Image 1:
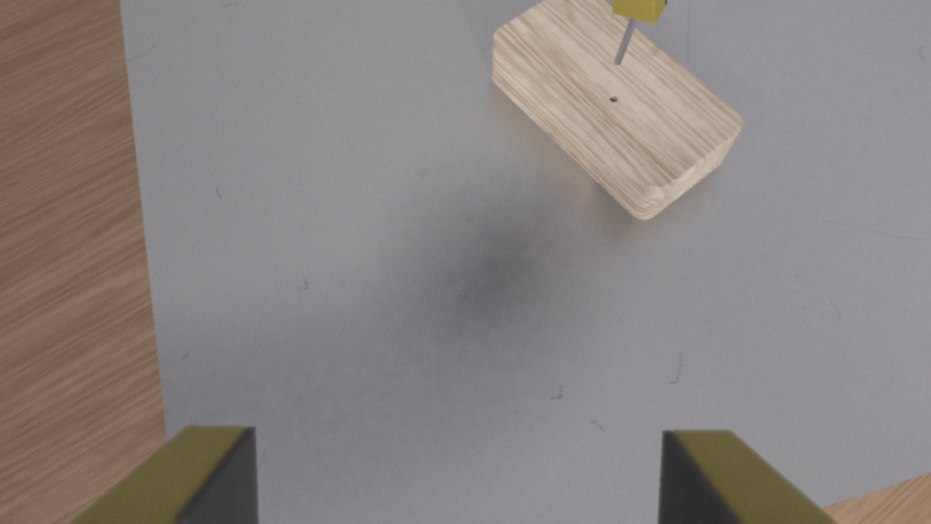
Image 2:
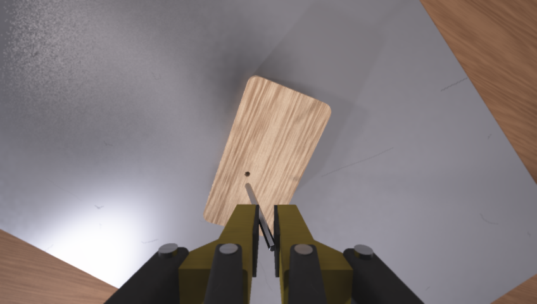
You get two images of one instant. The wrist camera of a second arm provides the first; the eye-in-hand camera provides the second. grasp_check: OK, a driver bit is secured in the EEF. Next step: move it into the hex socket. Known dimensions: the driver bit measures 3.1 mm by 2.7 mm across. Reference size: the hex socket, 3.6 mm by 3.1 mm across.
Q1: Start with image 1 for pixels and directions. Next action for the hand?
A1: Tilt the driver bit's rear end 4.8° to the left and 10.9° toward the viewer, pivoting on its tip. Roll it 3.9° clockwise, as seen from its rear end. Move the driver bit 2.4 mm to the right and 0.7 mm toward the viewer. Then push it straight in.
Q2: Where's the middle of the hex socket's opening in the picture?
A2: [613, 98]
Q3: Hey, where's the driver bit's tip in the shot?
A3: [616, 63]
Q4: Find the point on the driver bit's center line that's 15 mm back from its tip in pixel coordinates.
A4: [630, 29]
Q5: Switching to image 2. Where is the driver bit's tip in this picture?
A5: [247, 185]
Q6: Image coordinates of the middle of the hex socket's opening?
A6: [247, 174]
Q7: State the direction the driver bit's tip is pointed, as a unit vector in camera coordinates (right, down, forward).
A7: [-0.28, -0.37, 0.89]
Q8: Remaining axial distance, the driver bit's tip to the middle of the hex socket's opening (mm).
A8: 18.5 mm
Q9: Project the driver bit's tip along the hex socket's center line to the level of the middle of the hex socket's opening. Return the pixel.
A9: [247, 170]
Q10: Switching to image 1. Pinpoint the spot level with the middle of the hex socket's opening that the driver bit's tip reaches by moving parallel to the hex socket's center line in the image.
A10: [608, 95]
